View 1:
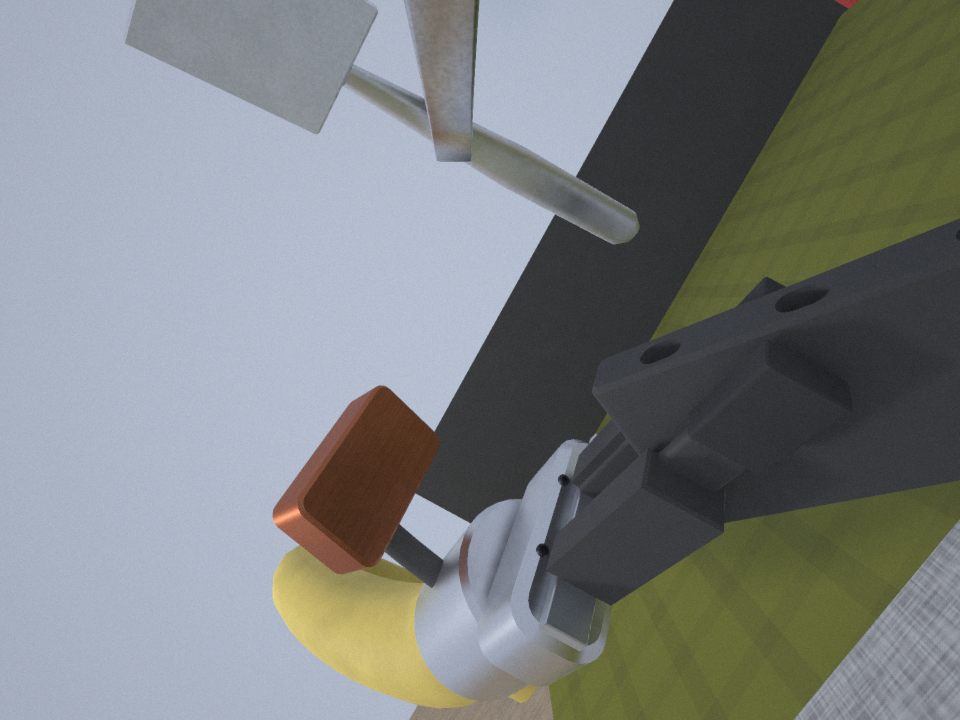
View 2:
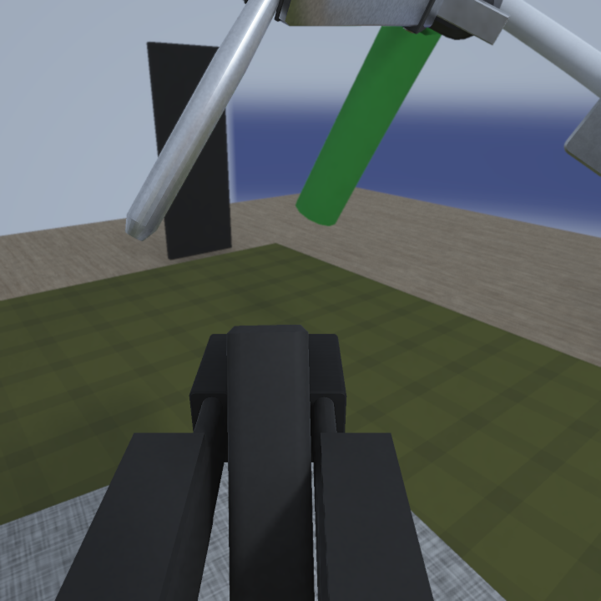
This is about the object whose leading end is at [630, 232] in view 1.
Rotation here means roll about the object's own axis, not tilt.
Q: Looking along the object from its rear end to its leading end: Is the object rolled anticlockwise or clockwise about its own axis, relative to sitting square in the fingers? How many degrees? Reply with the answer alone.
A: 24° anticlockwise
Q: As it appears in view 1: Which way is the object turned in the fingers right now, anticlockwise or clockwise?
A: Anticlockwise
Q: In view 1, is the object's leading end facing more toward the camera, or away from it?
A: Away
